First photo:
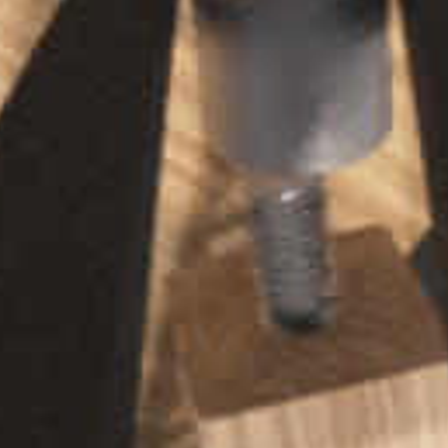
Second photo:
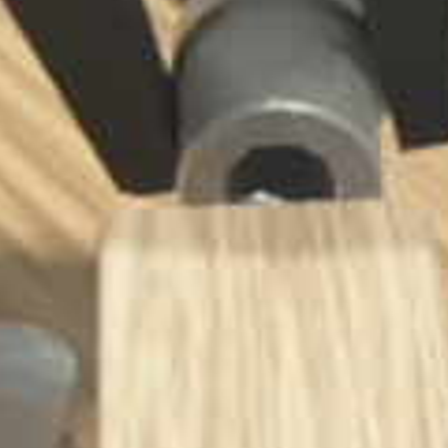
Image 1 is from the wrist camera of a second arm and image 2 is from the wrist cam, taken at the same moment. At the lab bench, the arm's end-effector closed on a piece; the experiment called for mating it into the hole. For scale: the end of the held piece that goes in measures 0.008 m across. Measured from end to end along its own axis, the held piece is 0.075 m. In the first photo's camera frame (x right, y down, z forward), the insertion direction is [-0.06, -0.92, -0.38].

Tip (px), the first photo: (280,172)
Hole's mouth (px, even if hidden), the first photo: (298,126)
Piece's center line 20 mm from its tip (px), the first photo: (306,350)
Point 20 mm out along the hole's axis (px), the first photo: (308,306)
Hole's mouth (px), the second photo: (280,192)
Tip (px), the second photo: (259,234)
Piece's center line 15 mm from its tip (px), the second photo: (268,339)
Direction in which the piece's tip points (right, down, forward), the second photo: [-0.05, -0.46, 0.89]
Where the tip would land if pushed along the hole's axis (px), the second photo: (259,200)
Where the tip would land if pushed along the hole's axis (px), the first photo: (277,125)
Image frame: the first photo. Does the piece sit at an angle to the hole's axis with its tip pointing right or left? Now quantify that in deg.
4 degrees left
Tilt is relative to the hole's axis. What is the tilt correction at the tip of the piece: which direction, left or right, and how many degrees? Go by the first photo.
Right, 4°
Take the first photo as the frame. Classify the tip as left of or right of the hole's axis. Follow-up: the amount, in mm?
2 mm left
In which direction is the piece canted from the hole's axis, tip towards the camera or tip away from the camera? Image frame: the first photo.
Away
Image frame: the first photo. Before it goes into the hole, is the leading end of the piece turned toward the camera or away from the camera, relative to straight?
away
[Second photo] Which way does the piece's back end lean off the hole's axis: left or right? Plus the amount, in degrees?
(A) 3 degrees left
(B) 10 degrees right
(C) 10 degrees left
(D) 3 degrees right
D
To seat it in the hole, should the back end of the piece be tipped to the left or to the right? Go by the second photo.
left
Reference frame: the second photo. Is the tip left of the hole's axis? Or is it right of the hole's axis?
Left
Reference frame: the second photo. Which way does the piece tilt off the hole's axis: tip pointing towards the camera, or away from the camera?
Away
